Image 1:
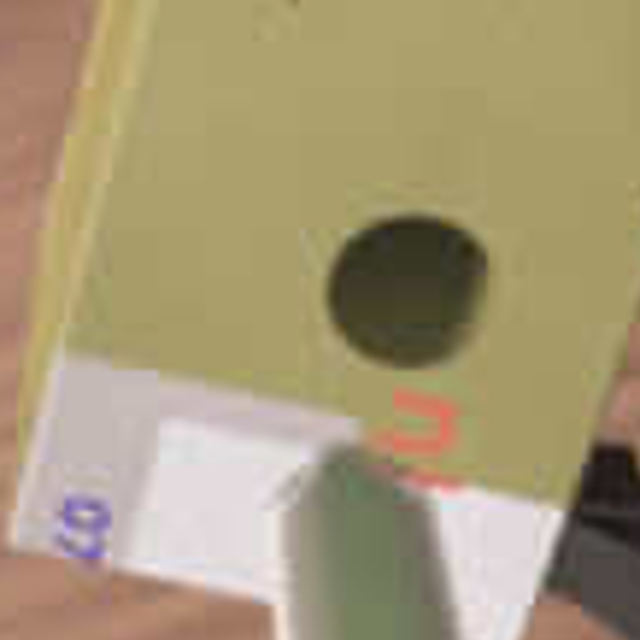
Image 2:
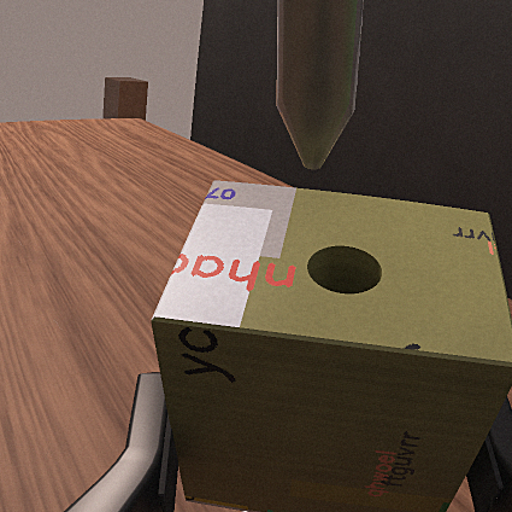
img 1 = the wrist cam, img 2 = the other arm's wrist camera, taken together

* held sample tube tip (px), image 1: (341, 458)
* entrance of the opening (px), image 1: (411, 292)
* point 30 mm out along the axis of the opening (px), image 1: (449, 503)
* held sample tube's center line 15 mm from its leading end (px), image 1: (360, 578)
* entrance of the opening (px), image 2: (344, 268)
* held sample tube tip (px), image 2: (312, 164)
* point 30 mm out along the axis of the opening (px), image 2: (366, 73)
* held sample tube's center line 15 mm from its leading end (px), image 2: (317, 63)
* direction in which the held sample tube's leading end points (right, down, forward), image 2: [0.01, 0.69, 0.72]
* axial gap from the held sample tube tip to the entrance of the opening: 15 mm
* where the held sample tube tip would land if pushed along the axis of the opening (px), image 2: (307, 248)
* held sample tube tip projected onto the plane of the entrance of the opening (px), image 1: (330, 360)
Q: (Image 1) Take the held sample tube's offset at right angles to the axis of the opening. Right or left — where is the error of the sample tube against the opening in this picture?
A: Left
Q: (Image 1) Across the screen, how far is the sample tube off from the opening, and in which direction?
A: 6 mm to the left
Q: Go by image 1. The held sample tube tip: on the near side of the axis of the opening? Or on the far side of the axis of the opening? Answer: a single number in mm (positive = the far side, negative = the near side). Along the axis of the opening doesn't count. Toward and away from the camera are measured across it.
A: 4
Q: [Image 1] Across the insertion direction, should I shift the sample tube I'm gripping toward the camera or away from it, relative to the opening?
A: I should shift it toward the camera.
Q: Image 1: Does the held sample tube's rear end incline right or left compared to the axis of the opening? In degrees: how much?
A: right, 1°
